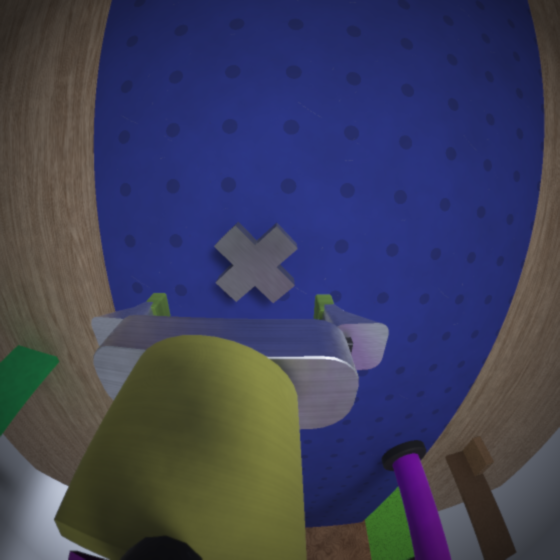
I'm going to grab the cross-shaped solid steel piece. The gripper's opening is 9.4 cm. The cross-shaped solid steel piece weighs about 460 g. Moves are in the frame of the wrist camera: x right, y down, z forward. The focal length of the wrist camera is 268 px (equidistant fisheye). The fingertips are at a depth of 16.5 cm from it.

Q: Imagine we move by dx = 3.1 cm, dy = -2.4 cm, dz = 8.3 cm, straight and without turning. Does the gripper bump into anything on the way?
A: Yes

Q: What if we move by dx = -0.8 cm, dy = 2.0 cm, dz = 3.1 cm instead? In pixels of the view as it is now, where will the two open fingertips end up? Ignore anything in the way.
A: (176, 326) and (297, 329)

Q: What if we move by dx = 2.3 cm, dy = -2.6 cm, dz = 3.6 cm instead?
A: (215, 267) and (338, 267)

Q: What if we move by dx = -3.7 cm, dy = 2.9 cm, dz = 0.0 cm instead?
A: (125, 343) and (254, 352)
